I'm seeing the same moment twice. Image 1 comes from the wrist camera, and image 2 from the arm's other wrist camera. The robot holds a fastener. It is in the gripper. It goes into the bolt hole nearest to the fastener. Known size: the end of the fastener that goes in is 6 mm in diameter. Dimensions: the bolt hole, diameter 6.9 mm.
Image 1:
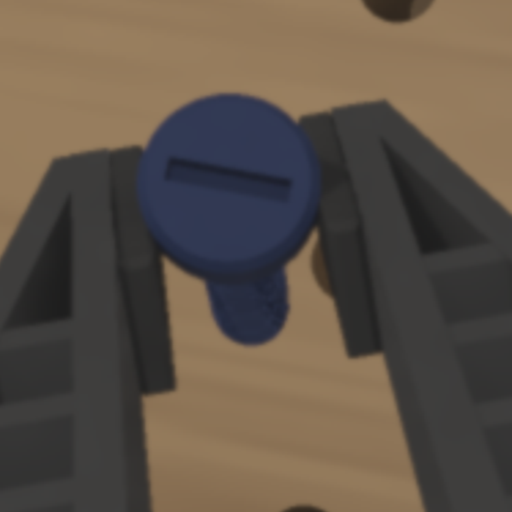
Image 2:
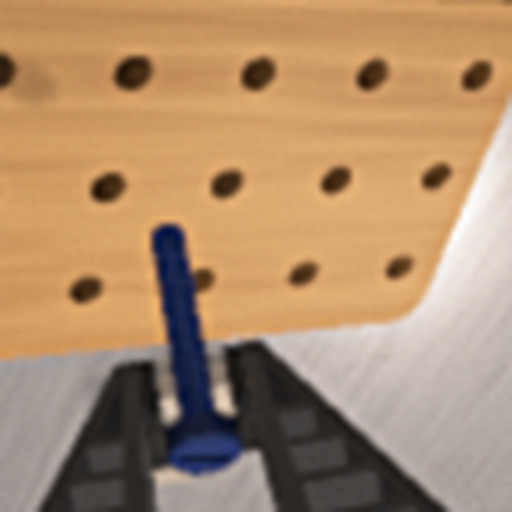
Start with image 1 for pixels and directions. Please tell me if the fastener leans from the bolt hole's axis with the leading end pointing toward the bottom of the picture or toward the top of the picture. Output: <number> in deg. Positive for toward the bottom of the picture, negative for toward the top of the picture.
10.7
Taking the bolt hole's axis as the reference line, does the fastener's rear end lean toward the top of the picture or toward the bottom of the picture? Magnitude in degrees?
10.7° up
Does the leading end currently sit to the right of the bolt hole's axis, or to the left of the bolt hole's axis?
Left
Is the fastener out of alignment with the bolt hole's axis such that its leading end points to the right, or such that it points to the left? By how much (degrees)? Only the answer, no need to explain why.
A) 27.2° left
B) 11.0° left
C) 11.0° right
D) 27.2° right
B
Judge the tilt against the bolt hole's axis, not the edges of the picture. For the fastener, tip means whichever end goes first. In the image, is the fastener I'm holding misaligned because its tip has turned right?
No
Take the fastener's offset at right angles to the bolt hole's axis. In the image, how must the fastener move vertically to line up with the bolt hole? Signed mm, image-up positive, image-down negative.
+3.9 mm
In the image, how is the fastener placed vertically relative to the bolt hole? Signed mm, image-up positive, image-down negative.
-3.9 mm
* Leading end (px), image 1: (250, 308)
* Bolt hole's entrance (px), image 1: (351, 261)
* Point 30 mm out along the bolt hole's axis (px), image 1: (271, 253)
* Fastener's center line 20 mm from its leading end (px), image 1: (241, 252)
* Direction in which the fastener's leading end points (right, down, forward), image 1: [0.03, 0.35, 0.94]
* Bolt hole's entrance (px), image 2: (108, 188)
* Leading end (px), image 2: (167, 233)
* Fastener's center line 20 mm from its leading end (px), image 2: (184, 334)
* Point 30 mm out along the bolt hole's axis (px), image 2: (164, 300)
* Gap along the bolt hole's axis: 19.0 mm
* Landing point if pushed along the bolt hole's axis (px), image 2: (131, 166)
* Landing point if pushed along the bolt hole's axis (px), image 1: (303, 309)
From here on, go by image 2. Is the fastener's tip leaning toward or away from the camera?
It's leaning toward the camera.
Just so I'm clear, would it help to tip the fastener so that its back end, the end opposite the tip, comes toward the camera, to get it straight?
Yes
